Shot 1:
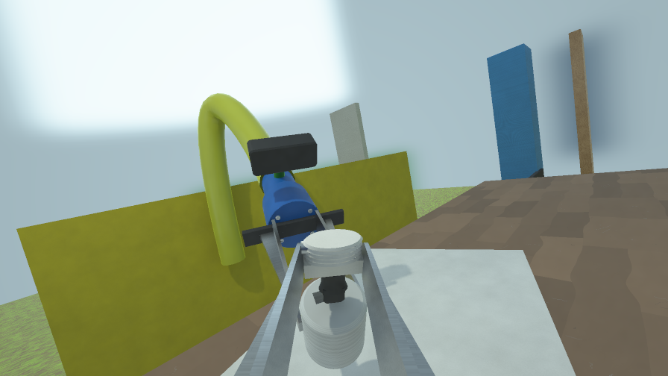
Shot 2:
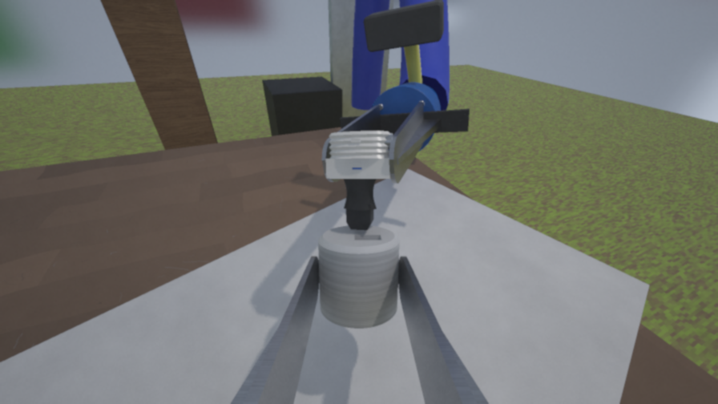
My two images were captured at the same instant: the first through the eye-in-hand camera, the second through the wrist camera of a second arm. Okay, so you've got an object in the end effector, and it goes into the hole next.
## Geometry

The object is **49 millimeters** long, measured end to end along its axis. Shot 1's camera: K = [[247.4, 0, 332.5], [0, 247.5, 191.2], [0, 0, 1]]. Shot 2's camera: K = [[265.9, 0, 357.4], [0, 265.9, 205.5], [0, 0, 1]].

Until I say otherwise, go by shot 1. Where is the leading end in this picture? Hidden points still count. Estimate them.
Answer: [333, 298]
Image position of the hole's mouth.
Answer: [324, 295]
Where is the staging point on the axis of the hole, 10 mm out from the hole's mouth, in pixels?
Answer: [323, 284]
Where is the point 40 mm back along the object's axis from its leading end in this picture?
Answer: [333, 250]
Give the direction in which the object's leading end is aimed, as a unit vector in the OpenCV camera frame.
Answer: [0.00, 0.86, 0.51]
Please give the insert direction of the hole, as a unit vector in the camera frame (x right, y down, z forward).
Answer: [0.02, 0.87, 0.50]
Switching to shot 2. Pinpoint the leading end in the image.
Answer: [360, 228]
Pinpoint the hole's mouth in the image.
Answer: [367, 237]
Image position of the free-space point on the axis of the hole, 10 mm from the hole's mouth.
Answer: [367, 217]
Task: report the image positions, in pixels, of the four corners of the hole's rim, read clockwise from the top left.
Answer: [354, 234], [380, 234], [381, 239], [354, 239]
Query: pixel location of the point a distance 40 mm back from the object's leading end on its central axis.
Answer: [359, 150]
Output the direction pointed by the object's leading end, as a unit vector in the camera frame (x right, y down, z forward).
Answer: [0.01, 0.98, 0.17]
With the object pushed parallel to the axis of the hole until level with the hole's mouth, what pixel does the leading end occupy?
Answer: [360, 233]
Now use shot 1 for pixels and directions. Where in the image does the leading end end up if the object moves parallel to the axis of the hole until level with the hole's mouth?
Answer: [333, 301]
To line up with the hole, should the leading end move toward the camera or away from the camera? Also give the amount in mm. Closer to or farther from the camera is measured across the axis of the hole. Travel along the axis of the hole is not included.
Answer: Away, 5 mm
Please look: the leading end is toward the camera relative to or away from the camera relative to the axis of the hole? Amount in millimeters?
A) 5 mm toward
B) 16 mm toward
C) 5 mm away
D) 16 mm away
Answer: A
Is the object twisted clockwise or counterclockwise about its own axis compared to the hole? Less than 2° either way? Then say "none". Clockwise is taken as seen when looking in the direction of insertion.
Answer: Clockwise
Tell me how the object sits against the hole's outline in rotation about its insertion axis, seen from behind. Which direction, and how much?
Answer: Clockwise, 13 degrees
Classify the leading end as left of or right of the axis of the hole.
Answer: Right
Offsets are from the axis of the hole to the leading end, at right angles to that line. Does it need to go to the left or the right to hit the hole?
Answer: left
